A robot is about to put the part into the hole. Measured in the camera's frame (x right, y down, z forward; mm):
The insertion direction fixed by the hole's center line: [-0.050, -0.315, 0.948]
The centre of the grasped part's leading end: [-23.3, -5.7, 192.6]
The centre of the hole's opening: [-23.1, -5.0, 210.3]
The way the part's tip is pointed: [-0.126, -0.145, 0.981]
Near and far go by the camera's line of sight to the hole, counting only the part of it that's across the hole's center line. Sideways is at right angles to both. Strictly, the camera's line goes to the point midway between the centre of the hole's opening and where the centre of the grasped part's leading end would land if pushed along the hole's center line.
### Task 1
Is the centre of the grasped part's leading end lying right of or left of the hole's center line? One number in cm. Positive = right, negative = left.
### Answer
-0.24
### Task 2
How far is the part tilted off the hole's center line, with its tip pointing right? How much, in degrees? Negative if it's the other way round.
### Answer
-2
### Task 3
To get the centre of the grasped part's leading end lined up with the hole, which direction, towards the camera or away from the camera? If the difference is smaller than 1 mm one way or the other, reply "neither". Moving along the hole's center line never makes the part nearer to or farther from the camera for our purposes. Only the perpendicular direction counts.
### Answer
Away
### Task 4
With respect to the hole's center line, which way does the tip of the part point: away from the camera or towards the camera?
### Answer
Away
